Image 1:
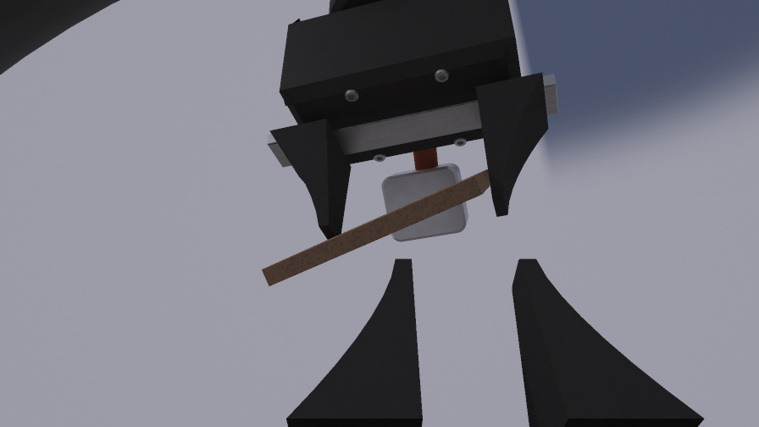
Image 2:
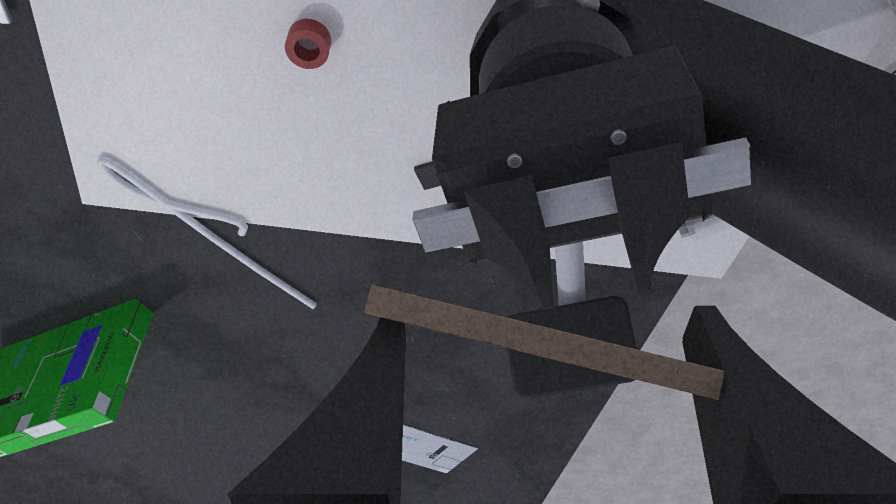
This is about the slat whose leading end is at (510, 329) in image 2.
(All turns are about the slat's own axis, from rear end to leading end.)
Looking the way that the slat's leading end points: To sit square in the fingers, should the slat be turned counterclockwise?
Yes

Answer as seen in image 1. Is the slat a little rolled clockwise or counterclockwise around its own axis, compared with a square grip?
Counterclockwise

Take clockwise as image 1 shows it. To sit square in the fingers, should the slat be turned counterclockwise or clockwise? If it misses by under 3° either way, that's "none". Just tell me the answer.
Clockwise

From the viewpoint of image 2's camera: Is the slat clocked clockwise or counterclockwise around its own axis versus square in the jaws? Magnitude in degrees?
Clockwise, 14°
